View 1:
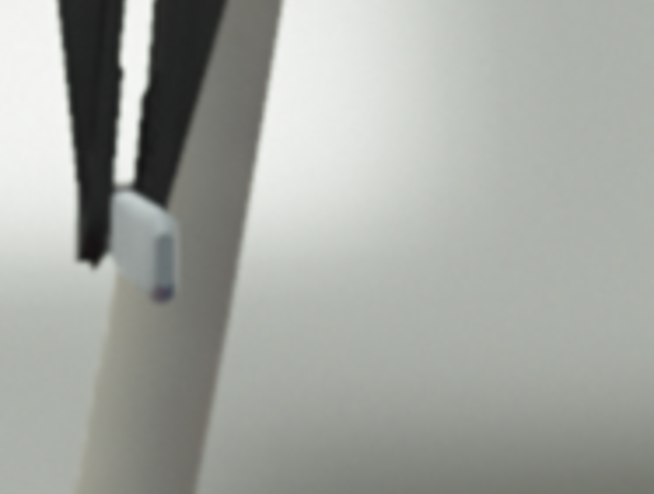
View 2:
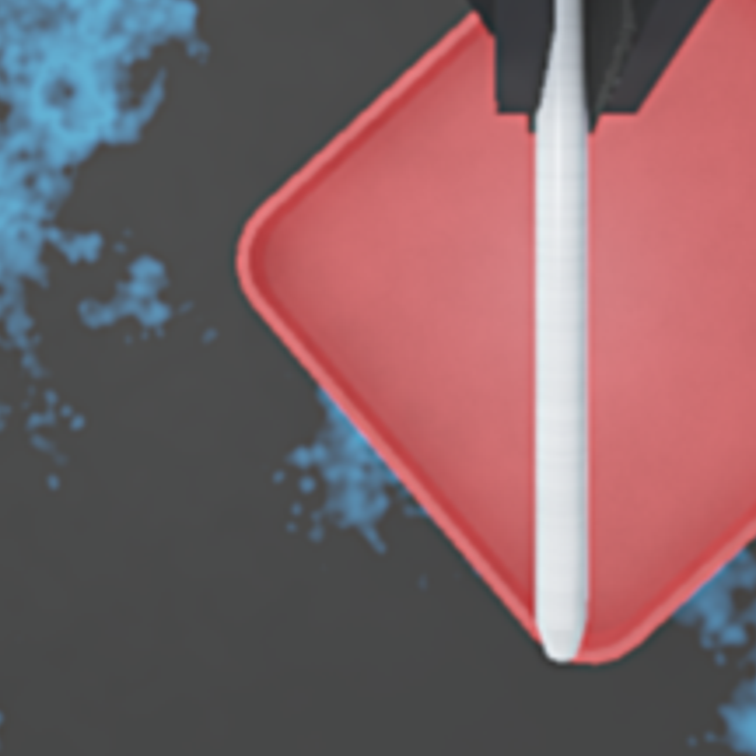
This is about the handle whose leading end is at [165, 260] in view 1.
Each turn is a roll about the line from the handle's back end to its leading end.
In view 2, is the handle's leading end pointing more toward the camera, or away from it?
away
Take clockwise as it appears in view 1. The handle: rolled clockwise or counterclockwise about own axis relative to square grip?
counterclockwise
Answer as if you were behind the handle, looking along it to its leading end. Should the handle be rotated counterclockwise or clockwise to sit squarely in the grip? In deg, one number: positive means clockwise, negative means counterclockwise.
-7
